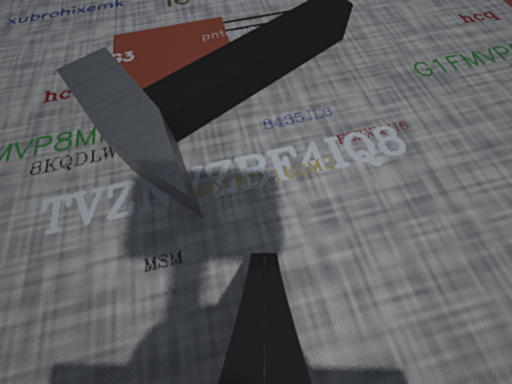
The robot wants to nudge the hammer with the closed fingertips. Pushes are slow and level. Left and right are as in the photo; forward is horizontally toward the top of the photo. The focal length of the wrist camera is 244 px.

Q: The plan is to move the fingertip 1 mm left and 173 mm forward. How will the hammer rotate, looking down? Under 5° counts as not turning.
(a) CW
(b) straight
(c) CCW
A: c
